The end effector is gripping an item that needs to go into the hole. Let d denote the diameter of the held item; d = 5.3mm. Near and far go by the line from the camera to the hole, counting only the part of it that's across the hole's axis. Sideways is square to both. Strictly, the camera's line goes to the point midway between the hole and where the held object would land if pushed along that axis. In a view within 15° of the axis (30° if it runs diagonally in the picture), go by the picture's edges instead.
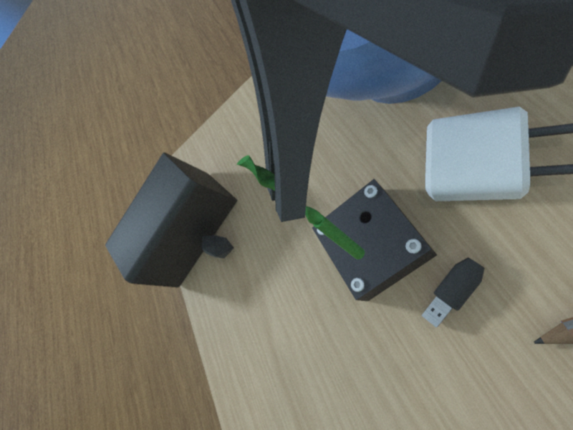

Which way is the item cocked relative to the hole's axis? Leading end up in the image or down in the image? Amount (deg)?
Down, 7 deg

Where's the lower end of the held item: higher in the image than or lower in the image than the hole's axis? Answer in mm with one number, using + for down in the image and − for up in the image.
16.4

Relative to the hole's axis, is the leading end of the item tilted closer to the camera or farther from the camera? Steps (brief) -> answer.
Leading end at (359, 254)
50 mm back along its center line: (287, 195)
If it were straight, that would be at (304, 230)
The difference has a component of 35.6 px farther from the camera
At about 2.61 px/mm, that's 35.6 / 2.61 = 13.6 mm
Its rear end leans asin(13.6 / 50) = 16° that way, so its leading end points closer to the camera
Answer: Closer

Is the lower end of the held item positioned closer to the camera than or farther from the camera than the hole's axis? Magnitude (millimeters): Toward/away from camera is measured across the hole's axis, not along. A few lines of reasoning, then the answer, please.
Leading end at (359, 254), hole at (365, 217)
Gap along the axis ≈ 30.2 mm
Pushed straight in, it lands at (380, 262)
Its miss has a component of 36.8 px closer to the camera
Scale that way ≈ 1.88 px/mm
Offset = 36.8 / 1.88 = 19.6 mm
Answer: Closer, 19.6 mm

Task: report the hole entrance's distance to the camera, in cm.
18.3 cm
